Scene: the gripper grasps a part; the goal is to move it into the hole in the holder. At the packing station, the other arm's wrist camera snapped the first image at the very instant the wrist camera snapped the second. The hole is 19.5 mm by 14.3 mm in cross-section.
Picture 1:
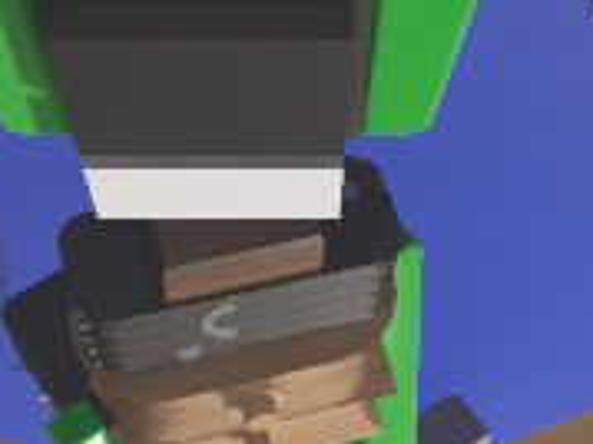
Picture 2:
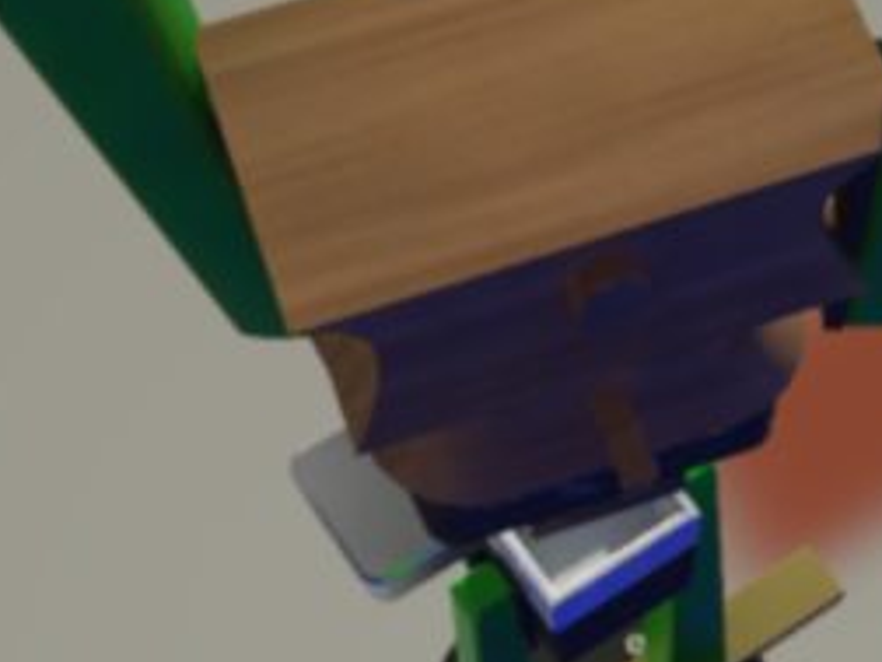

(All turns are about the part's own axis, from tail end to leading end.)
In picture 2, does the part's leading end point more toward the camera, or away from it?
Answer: away
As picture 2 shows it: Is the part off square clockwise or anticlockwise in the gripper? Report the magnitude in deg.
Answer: anticlockwise, 19°
